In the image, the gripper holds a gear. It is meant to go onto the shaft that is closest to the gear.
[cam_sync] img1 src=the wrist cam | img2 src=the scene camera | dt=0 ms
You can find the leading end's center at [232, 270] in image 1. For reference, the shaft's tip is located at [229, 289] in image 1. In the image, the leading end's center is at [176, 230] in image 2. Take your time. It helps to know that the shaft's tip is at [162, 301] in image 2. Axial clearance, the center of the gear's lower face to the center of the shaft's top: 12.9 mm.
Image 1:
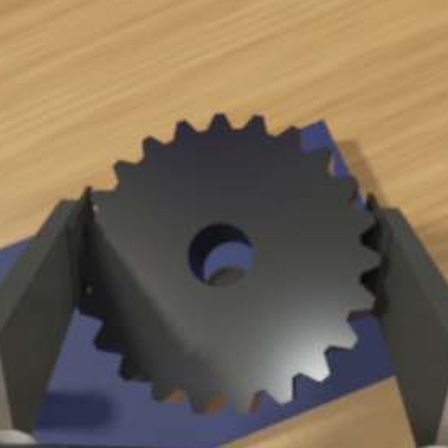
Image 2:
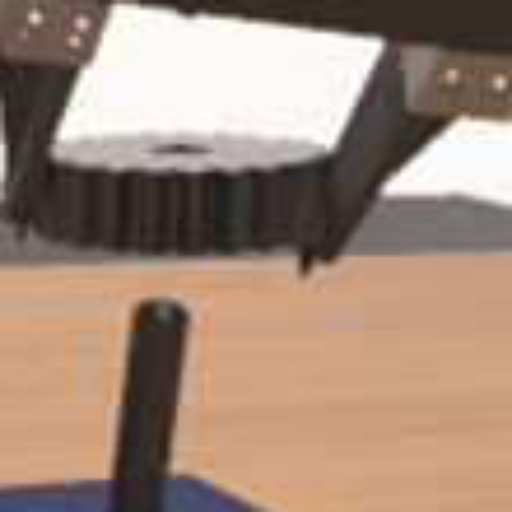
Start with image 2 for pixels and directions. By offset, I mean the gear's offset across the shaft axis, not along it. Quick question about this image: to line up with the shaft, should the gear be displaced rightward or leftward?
It should be displaced leftward.
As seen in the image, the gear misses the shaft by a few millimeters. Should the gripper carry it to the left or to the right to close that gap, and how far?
To the left, 0.8 mm
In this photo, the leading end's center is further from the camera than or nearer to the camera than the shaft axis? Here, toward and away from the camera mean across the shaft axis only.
Further
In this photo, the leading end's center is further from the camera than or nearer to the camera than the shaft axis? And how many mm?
Further, 2.0 mm
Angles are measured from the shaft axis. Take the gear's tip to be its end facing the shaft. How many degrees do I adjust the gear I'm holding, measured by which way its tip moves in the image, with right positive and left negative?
-5.4°
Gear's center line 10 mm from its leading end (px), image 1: [224, 260]
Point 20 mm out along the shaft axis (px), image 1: [223, 273]
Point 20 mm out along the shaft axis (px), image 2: [177, 193]
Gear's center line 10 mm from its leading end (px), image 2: [178, 176]
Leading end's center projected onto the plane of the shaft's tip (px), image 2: [167, 300]
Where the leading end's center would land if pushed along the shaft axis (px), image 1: [235, 281]
